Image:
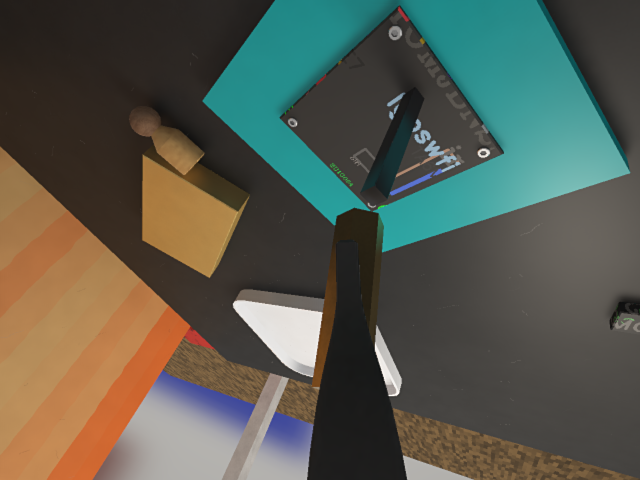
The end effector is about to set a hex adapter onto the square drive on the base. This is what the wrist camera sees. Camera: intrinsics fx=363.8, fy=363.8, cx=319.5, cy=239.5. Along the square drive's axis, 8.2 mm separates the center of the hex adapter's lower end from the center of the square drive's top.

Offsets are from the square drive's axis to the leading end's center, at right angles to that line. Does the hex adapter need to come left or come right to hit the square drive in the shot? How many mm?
Right, 0.9 mm
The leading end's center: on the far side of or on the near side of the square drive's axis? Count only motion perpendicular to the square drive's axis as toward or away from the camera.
far side
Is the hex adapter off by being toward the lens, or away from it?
Away from the lens, 2.9 mm.
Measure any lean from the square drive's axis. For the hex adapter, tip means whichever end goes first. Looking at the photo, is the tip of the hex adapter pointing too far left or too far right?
It's pointing too far left.
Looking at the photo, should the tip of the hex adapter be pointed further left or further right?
It should be pointed further right.
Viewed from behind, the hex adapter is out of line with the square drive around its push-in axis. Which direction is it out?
Counterclockwise
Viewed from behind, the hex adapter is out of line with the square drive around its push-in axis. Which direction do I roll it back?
Clockwise
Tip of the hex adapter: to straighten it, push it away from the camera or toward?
Away
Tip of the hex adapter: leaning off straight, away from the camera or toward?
Toward
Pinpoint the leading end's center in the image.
(360, 220)
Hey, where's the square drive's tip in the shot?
(373, 196)
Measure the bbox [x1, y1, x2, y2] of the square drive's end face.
[359, 185, 388, 206]
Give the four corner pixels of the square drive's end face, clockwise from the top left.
(359, 193), (374, 185), (388, 199), (372, 206)
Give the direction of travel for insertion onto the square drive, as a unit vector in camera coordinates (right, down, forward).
[0.35, -0.74, 0.57]
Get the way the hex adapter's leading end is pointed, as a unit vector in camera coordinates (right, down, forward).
[0.14, -0.88, 0.45]
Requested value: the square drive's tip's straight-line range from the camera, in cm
11.2 cm
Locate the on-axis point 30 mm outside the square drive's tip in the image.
(341, 274)
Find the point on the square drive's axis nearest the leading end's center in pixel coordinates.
(365, 215)
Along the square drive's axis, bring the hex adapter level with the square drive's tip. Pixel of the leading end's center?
(368, 201)
